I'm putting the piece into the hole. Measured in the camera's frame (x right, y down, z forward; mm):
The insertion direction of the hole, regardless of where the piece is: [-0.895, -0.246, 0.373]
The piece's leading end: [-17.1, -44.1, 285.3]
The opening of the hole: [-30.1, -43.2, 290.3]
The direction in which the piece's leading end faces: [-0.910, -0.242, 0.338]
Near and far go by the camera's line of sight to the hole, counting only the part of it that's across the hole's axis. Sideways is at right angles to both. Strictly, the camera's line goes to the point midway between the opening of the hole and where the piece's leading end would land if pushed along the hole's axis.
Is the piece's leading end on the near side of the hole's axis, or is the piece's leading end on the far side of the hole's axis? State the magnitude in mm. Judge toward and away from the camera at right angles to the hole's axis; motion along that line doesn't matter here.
far side, 0.5 mm

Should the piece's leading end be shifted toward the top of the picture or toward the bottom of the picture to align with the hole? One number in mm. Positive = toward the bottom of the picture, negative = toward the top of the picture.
4.3

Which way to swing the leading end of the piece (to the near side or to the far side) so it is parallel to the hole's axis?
far side
